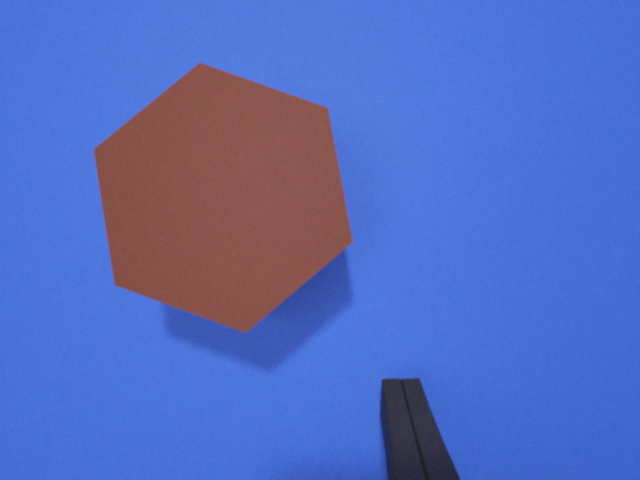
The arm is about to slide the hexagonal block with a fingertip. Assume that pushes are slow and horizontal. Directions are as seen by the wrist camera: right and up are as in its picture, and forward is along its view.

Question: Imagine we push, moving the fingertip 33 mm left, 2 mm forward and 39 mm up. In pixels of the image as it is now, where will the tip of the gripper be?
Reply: (284, 259)

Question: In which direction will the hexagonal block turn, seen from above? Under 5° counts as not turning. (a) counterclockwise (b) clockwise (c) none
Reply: c

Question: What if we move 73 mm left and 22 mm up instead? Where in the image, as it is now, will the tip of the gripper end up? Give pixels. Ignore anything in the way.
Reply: (141, 316)

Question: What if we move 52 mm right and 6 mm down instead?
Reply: (581, 417)

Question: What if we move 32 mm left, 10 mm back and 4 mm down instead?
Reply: (284, 423)
